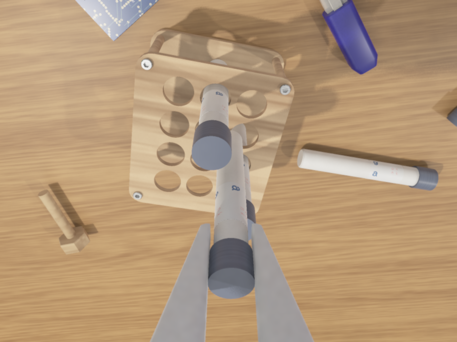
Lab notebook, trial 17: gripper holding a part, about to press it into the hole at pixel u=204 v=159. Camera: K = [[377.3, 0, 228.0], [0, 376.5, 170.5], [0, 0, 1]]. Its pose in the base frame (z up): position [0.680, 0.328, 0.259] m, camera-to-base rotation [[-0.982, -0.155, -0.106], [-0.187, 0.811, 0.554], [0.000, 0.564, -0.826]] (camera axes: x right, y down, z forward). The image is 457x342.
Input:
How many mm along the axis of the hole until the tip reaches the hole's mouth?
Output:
0 mm

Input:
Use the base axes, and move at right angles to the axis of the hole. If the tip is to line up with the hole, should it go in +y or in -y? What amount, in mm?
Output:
15 mm +y

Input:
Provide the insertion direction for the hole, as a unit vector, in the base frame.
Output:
[0.00, 0.00, -1.00]

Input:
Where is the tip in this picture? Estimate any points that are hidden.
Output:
(230, 140)

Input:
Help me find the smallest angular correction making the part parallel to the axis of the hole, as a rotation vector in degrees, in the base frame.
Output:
[0, 0, 0]

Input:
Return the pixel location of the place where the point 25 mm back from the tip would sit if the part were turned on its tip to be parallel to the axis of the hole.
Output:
(230, 165)

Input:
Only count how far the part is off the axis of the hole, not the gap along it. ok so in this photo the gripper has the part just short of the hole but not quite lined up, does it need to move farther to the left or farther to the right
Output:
farther to the left

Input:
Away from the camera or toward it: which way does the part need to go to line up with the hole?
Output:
away

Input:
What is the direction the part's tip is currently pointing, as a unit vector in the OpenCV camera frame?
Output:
[0.00, -0.56, 0.83]

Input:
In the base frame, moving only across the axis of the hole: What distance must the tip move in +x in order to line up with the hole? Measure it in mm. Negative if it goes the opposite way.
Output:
12

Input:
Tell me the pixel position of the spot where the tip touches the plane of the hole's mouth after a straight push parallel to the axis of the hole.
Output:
(230, 140)
